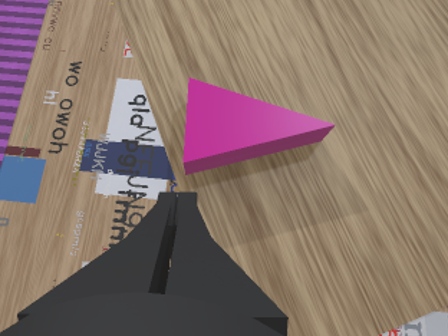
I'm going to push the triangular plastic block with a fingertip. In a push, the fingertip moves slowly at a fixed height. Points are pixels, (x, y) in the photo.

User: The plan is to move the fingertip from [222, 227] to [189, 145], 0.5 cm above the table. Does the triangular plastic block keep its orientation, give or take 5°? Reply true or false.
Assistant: false

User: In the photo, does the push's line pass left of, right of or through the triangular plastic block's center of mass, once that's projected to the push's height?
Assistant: Left of it

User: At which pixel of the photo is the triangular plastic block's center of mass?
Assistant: [233, 129]

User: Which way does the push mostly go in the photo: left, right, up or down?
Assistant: up
